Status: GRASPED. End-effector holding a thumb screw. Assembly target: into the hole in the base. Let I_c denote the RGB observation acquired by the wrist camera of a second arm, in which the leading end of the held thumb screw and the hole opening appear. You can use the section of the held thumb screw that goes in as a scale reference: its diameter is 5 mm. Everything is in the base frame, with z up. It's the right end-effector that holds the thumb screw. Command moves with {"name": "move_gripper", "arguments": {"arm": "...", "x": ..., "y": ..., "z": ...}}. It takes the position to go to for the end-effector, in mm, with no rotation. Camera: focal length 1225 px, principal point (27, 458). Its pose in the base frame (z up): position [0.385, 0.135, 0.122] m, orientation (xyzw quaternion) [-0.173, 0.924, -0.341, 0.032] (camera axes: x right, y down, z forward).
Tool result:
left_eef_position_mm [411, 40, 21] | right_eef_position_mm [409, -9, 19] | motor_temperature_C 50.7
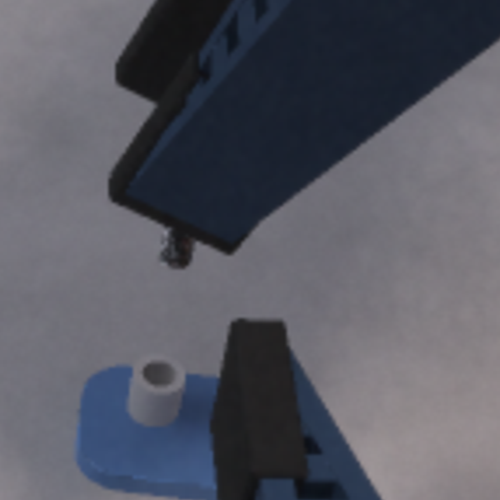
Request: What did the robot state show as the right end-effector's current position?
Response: [409, -9, 19]
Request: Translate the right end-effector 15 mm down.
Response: {"name": "move_gripper", "arguments": {"arm": "right", "x": 409, "y": -9, "z": 4}}
